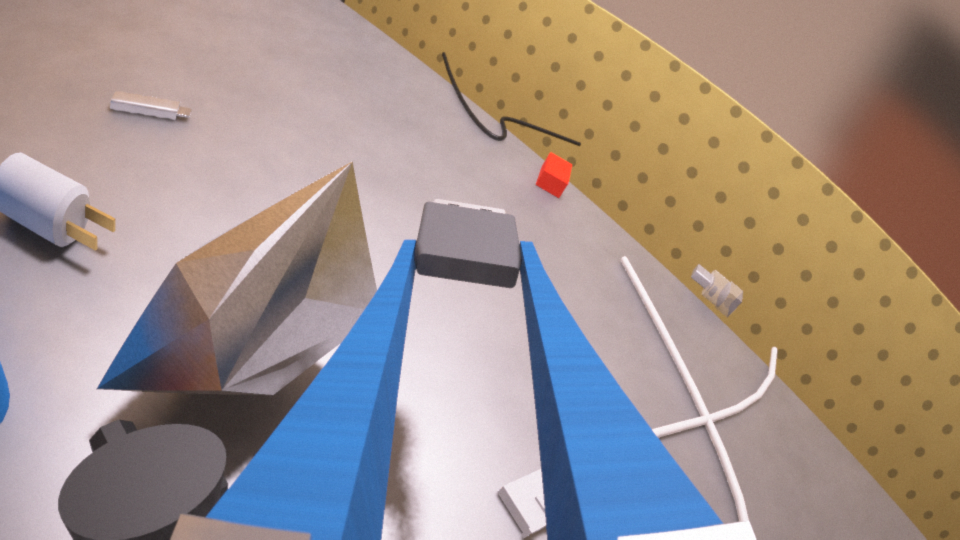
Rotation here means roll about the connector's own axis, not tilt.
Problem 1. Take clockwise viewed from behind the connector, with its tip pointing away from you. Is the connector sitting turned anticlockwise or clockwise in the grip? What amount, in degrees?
8.8° clockwise

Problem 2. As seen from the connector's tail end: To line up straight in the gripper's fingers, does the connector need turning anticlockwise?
yes

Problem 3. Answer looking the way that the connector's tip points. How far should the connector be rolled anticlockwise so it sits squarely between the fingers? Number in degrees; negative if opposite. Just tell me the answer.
8.8
